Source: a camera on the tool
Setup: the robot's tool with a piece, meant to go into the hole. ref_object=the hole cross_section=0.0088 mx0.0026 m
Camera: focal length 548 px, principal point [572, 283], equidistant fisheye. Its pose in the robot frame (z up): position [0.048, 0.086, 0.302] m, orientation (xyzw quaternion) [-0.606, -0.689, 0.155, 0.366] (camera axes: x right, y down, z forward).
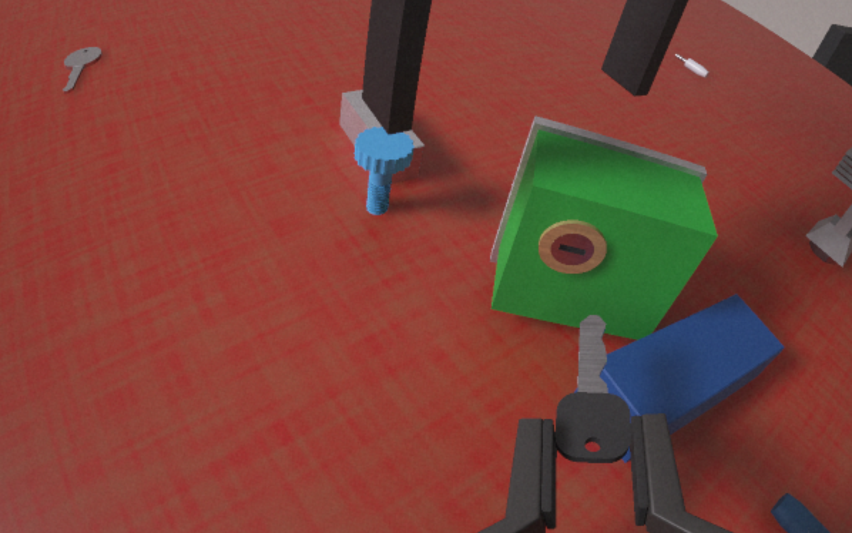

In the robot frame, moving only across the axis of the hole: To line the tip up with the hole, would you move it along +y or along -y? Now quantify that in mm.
-y, 5.5 mm

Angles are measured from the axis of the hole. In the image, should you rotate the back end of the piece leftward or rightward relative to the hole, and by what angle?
Rightward, 2°

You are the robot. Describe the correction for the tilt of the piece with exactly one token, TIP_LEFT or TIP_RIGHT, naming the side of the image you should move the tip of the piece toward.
TIP_LEFT

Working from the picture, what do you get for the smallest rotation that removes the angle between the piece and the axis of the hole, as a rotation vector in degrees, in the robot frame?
[0, -2, 2]

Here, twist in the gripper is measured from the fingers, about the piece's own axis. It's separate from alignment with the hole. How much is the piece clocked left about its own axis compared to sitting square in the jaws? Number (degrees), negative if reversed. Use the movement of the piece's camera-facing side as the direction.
-5

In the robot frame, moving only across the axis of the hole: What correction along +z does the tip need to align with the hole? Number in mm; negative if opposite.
-2.7

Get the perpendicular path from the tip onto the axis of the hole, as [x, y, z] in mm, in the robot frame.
[0.0, -5.5, -2.7]

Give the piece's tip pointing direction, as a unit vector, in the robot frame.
[-1.00, 0.03, 0.03]

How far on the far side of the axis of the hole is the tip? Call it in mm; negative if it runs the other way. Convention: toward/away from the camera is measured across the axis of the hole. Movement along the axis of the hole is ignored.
-0.7

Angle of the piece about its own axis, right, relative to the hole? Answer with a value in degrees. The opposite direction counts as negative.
-16

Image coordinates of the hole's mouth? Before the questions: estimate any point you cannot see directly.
[572, 249]

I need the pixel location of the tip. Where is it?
[594, 317]

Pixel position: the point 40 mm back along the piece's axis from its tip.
[592, 445]

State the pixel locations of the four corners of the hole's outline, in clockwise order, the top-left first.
[560, 243], [586, 250], [584, 255], [558, 249]

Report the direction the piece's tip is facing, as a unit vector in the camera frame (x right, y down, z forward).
[0.03, -0.73, 0.68]

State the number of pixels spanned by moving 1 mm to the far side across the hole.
2.3

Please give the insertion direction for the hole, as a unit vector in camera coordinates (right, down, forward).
[0.00, -0.72, 0.69]

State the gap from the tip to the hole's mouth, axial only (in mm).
29.1 mm

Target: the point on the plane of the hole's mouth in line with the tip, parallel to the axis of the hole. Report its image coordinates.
[591, 247]
